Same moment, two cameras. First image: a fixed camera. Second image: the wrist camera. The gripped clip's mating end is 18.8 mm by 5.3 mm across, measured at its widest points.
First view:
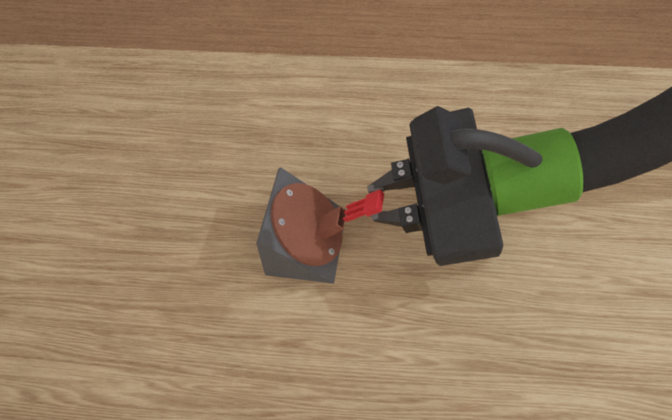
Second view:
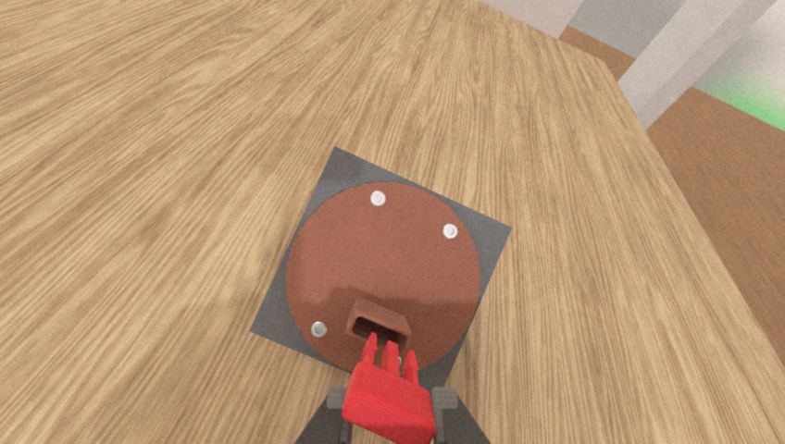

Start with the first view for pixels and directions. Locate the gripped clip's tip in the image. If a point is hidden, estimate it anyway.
(346, 213)

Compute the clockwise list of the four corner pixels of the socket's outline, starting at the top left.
(340, 207), (345, 211), (342, 227), (337, 224)

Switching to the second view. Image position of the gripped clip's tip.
(390, 348)

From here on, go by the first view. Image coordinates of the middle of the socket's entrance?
(341, 217)

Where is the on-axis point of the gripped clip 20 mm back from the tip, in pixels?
(361, 207)

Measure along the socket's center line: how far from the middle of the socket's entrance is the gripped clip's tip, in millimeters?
3 mm

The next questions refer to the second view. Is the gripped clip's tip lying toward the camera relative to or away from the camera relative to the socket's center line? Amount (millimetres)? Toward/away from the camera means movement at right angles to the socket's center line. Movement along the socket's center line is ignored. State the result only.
5 mm away

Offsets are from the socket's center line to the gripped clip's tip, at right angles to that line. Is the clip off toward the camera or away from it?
away

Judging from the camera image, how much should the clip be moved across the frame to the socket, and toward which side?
3 mm toward the left

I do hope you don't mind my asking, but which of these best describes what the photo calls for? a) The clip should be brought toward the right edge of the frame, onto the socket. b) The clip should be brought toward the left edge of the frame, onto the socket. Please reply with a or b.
b

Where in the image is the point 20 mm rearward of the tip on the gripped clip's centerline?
(389, 375)

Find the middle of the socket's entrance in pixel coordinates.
(379, 334)

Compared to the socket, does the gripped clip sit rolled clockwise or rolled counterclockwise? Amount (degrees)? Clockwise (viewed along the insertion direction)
1° clockwise

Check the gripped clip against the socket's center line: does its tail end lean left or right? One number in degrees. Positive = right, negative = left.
-5

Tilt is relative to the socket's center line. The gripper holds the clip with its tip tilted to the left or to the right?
The tip is tilted to the right.

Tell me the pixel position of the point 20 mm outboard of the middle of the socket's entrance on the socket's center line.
(382, 352)

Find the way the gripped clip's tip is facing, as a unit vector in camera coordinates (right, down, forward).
[0.00, -0.07, 1.00]

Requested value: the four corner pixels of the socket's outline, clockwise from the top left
(358, 314), (408, 336), (401, 353), (350, 332)

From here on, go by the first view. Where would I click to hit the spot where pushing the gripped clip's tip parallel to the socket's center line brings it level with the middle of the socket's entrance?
(344, 214)

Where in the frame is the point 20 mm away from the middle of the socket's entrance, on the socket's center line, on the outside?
(355, 210)

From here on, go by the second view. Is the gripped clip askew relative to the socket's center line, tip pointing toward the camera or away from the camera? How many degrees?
4° toward

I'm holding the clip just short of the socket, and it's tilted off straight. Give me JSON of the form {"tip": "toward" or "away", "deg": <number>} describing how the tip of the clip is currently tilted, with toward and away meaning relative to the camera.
{"tip": "toward", "deg": 4}

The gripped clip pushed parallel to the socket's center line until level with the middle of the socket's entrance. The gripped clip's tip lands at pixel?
(389, 345)

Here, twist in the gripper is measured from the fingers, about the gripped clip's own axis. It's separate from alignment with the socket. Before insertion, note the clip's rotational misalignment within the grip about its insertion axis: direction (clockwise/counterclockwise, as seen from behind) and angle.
Clockwise, 26°

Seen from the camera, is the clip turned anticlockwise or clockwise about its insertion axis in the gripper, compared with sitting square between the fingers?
Clockwise

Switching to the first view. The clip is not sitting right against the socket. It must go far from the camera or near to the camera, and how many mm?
Near to the camera, by 5 mm.

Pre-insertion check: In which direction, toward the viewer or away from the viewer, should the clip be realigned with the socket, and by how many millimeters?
Toward the viewer, 5 mm
